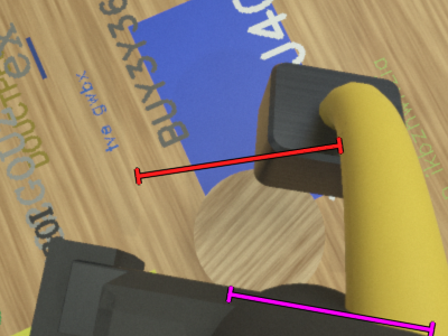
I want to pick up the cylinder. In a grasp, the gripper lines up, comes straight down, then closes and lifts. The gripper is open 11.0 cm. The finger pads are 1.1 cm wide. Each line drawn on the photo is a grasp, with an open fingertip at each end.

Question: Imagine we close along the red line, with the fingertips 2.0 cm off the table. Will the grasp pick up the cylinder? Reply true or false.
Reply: false
